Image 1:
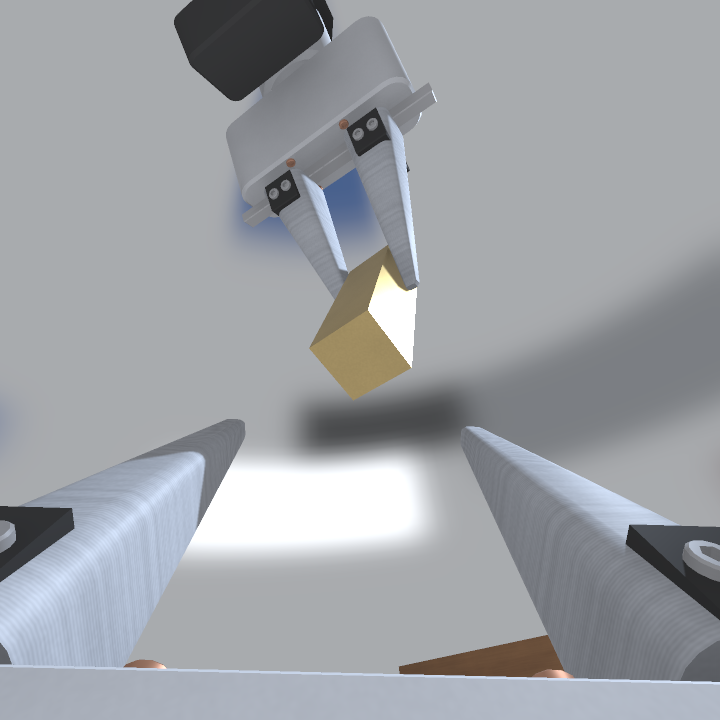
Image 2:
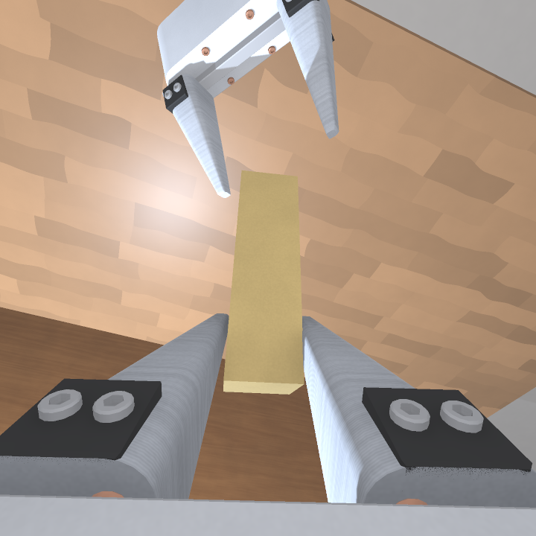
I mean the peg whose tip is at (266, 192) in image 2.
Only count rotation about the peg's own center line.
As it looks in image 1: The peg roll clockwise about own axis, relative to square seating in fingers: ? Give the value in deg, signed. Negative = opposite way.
-5

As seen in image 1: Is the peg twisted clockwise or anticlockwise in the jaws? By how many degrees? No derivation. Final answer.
5° anticlockwise

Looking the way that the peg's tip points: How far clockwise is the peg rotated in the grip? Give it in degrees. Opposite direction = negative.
+5
